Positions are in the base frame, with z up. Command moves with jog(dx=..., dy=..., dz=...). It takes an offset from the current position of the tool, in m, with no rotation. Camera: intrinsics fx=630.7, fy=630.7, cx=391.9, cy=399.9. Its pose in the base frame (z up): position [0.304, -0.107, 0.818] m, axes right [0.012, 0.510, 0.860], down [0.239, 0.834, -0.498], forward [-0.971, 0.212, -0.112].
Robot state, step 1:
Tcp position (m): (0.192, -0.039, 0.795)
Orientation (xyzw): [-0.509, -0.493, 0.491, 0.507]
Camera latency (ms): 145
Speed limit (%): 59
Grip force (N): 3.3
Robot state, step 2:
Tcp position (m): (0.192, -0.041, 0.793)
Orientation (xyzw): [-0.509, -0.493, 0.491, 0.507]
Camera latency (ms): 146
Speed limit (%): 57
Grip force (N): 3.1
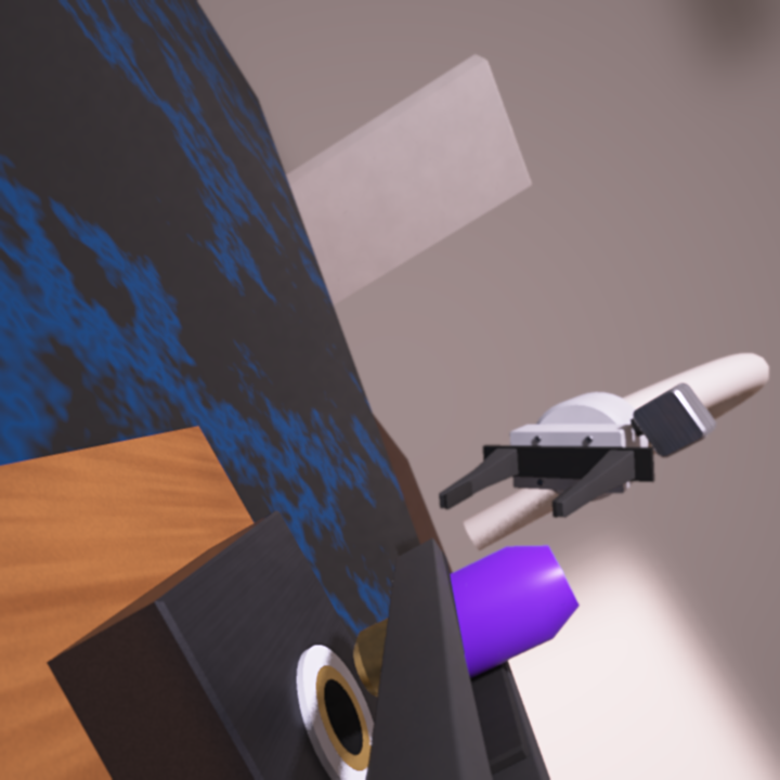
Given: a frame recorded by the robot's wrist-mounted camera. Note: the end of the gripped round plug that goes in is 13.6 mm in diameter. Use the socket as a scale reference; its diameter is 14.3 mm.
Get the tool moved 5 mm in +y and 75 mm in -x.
jog(dx=-0.075, dy=0.005, dz=0.000)
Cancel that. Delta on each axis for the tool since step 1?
(0.000, -0.002, -0.002)
